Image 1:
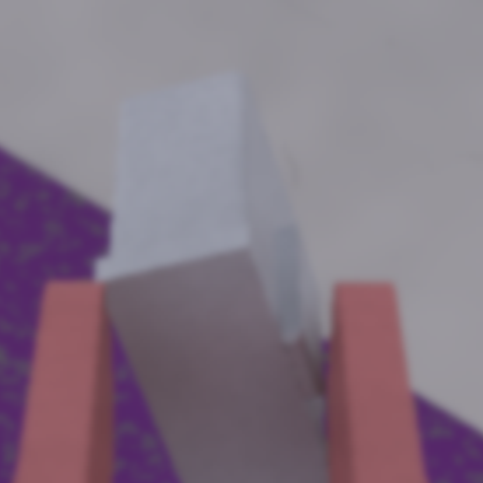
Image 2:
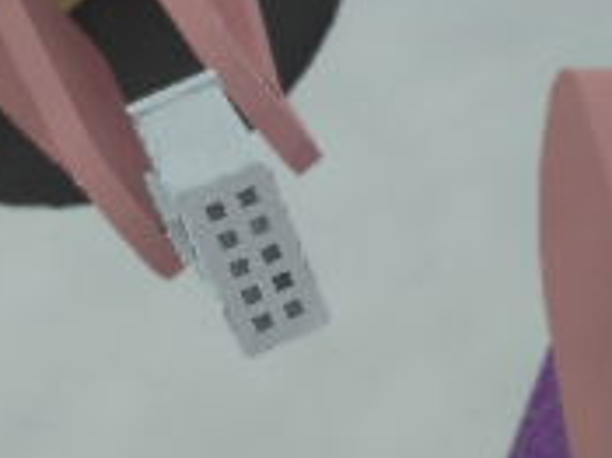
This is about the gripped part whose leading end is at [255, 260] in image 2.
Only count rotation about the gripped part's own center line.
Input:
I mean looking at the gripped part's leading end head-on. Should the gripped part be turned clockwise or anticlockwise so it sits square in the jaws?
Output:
anticlockwise
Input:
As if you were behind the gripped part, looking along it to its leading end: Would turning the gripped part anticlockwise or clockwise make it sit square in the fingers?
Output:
clockwise
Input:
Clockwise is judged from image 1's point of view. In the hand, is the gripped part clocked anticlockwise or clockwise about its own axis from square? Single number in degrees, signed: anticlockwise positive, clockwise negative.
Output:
+16.6
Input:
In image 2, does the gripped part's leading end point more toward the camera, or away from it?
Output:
toward
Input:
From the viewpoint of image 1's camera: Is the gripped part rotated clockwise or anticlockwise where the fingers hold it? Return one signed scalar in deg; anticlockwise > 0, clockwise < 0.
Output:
+16.6
